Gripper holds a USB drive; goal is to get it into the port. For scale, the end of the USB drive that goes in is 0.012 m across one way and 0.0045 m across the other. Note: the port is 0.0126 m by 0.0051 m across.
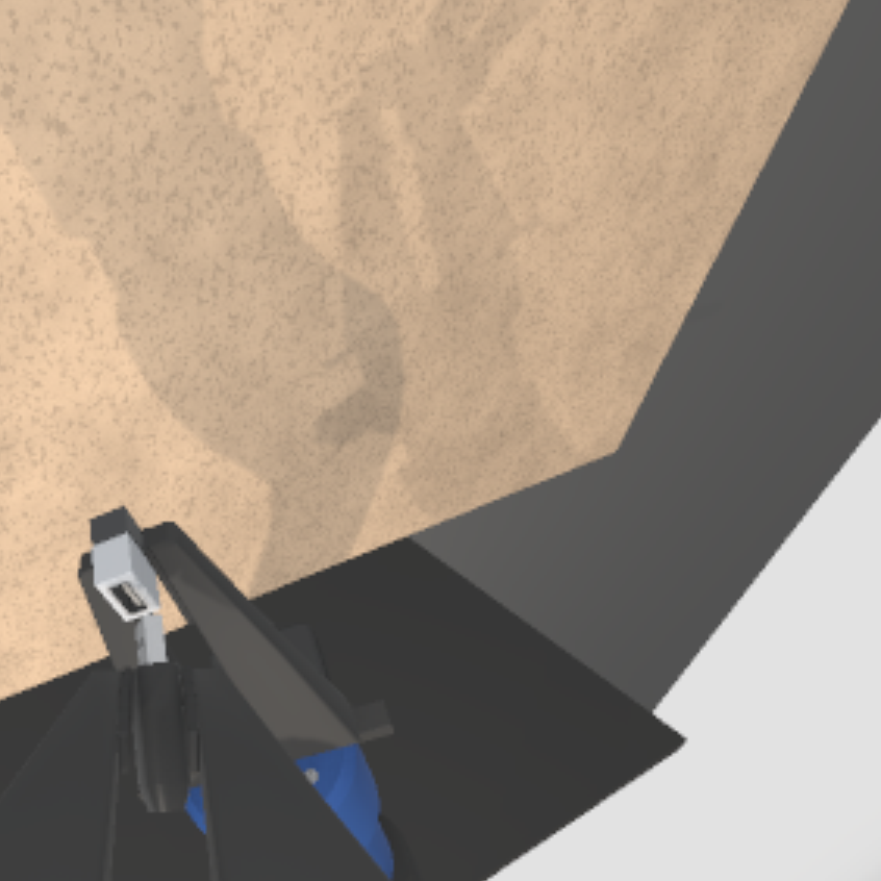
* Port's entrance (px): [128, 598]
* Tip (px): [148, 620]
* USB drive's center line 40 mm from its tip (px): [164, 790]
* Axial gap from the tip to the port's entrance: 9.7 mm
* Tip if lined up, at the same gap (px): [132, 630]
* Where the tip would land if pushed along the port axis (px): [144, 588]
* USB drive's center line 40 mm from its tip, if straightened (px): [167, 774]

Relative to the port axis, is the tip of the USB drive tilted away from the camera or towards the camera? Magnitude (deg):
Towards, 22°

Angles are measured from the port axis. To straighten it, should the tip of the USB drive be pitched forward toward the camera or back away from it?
The tip should be pitched back away from the camera.

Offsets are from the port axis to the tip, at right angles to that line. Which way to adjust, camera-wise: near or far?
Far.

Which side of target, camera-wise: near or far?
Near.

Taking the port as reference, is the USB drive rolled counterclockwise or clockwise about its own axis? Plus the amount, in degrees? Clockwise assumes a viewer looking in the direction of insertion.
Clockwise, 32°

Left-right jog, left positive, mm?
4.1 mm

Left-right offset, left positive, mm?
-4.1 mm

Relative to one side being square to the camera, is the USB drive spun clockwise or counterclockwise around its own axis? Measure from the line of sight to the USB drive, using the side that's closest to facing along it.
Clockwise

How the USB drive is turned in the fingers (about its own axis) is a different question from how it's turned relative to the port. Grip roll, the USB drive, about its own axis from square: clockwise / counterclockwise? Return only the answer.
Clockwise
